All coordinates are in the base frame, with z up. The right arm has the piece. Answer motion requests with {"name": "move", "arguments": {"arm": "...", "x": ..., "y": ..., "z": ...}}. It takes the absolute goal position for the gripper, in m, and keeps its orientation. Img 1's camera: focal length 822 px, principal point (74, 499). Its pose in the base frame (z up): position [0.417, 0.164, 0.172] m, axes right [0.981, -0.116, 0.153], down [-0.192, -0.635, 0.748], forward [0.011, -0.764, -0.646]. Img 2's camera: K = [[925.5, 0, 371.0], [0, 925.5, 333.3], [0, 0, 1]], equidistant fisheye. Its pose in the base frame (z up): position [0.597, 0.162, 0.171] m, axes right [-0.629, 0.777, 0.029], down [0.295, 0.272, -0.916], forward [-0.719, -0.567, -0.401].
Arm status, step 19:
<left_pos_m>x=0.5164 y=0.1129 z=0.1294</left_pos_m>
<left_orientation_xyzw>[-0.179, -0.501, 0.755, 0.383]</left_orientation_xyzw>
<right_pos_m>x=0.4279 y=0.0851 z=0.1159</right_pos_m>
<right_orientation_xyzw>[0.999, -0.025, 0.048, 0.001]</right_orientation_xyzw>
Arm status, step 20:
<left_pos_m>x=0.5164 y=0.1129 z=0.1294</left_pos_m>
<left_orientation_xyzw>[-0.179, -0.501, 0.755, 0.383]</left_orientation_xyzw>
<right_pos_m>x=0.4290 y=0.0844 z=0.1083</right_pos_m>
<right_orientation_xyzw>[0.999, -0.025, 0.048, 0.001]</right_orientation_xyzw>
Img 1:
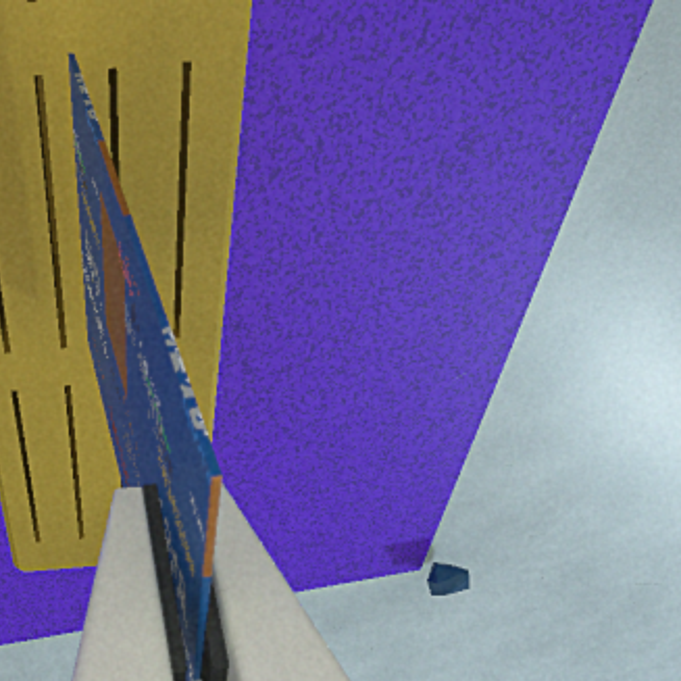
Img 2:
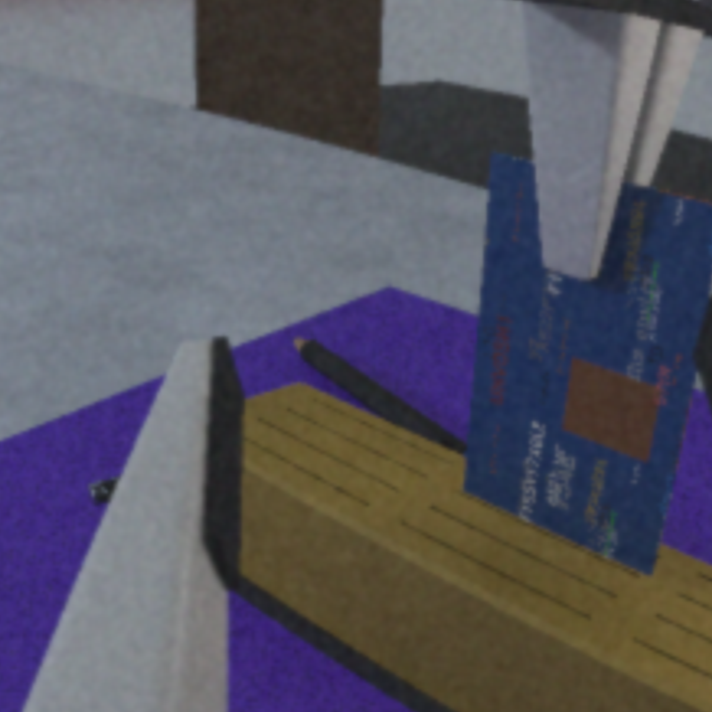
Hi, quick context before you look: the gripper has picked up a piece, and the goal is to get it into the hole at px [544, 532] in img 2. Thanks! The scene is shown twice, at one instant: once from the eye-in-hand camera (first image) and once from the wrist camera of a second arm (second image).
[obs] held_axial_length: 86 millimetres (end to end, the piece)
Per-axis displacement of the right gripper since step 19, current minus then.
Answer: x=0.0011 y=-0.0007 z=-0.0076

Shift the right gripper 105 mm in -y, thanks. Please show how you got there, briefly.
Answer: Now at x=0.4290 y=0.0844 z=0.1083
Move by x=0.0000 y=-0.1050 z=0.0000
x: 0.4290 + 0.0000 = 0.4290
y: 0.0844 - 0.1050 = -0.0206
z: 0.1083 + 0.0000 = 0.1083
Final answer: {"name": "move", "arguments": {"arm": "right", "x": 0.4290, "y": -0.0206, "z": 0.1083}}

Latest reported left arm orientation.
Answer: [-0.179, -0.501, 0.755, 0.383]
